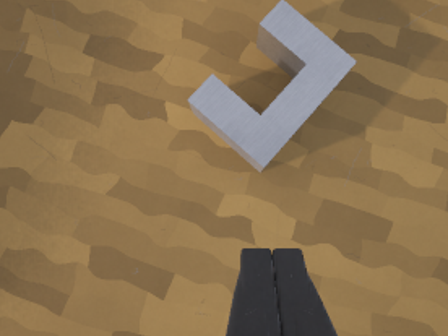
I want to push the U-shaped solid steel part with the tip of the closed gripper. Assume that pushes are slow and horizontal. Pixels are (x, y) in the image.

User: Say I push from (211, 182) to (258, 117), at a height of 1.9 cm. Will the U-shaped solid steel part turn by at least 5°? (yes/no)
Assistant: no

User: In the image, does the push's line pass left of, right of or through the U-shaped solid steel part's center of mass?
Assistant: Through it

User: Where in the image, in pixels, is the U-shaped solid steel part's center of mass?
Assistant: (276, 94)

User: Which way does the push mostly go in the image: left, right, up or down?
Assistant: up
